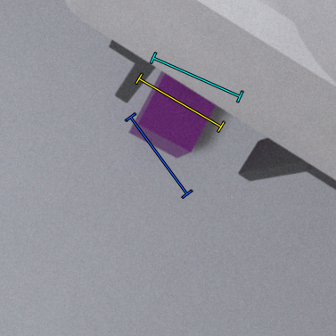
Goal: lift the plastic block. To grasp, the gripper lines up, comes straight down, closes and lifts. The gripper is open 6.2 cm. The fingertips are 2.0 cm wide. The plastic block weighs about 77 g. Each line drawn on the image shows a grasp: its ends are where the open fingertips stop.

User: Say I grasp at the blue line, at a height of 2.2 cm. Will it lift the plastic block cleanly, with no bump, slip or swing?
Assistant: No.
